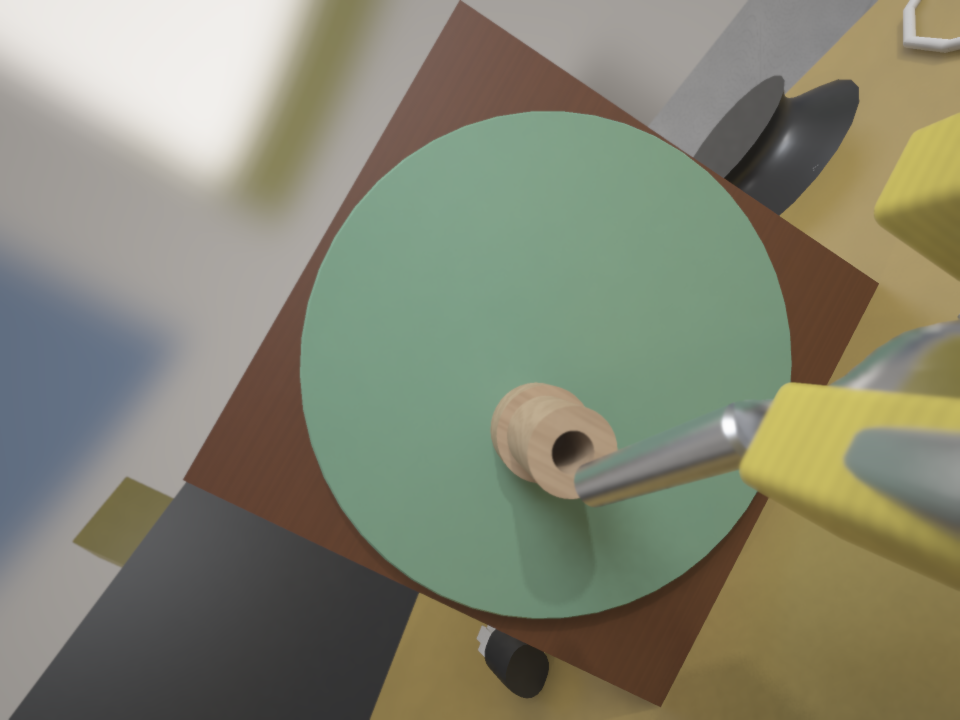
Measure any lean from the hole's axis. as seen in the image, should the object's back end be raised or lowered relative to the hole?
it should be lowered.

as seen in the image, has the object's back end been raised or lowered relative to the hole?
it's been raised.

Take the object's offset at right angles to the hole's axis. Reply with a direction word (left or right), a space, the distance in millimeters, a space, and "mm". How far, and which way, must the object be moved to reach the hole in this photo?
right 0.9 mm

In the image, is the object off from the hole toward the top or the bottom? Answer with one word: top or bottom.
bottom

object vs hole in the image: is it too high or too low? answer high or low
low

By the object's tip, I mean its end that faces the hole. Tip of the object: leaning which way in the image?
Left
